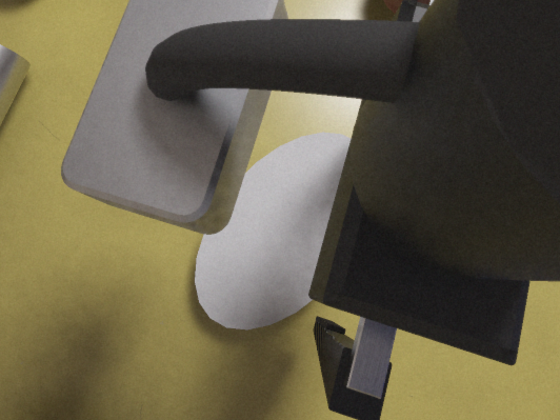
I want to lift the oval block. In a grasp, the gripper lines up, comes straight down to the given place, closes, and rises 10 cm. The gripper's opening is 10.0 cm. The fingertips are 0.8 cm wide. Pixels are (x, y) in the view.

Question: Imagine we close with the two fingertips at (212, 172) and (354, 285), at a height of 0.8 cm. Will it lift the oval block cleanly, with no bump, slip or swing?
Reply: Yes
